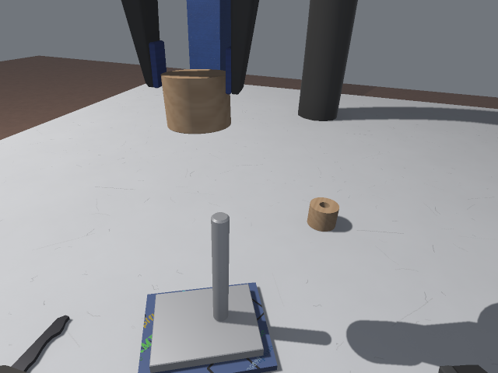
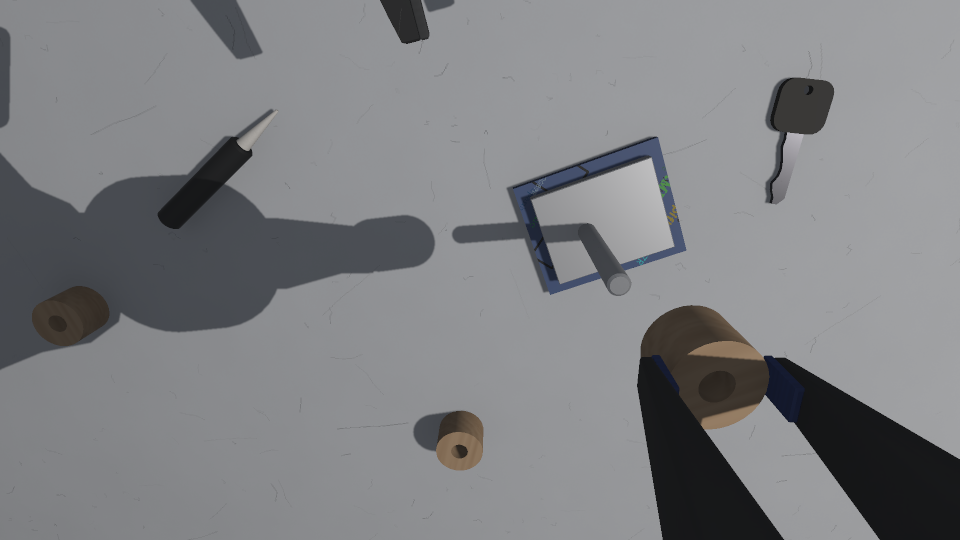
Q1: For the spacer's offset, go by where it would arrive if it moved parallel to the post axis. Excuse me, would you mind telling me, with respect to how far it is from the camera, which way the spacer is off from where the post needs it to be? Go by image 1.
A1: Too far from the camera

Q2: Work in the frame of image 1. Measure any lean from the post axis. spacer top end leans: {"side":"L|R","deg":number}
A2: {"side":"L","deg":3}

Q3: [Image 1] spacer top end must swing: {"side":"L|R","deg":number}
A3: {"side":"R","deg":3}

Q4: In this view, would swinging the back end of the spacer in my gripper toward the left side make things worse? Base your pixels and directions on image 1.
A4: Yes

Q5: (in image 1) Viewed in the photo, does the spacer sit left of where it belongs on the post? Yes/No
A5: Yes

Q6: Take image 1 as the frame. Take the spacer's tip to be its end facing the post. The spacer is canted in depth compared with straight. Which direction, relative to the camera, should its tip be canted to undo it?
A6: Away from the camera

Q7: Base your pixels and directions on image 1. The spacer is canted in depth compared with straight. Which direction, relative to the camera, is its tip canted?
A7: Toward the camera

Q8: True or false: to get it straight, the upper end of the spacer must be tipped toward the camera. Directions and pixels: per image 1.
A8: True
